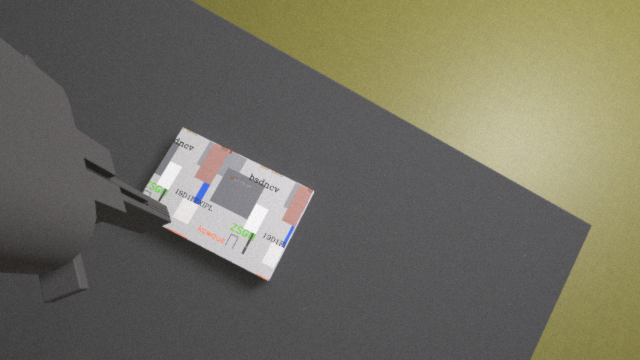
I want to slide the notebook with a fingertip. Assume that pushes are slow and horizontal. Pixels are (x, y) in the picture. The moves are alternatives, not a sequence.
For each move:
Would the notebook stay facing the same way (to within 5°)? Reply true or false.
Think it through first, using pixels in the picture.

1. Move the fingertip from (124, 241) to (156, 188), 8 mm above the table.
Center of mass: (224, 201)
Looking along the push, its line passes 65 mm left of the center of mass.
Pushing on the left turns it clockwise.
Answer: false

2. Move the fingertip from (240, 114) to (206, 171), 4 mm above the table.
Center of mass: (224, 201)
Looking along the push, its line passes 32 mm right of the center of mass.
Pushing on the right turns it counterclockwise.
Answer: false

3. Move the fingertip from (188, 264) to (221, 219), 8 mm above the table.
Center of mass: (224, 201)
Looking along the push, its line passes 9 mm right of the center of mass.
Pushing on the right turns it counterclockwise.
Answer: false

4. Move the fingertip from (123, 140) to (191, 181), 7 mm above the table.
Center of mass: (224, 201)
The line of the push goes through the center of mass.
That leaves almost no lever to turn it.
Answer: true

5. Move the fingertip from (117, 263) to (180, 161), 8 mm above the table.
Center of mass: (224, 201)
Looking along the push, its line passes 59 mm left of the center of mass.
Pushing on the left turns it clockwise.
Answer: false

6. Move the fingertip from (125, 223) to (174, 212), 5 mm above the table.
Center of mass: (224, 201)
The line of the push goes through the center of mass.
The fingertip meets that side 51° from head-on, so it slides along it, and the force ends up left of the center of mass.
That turns it clockwise.
Answer: false
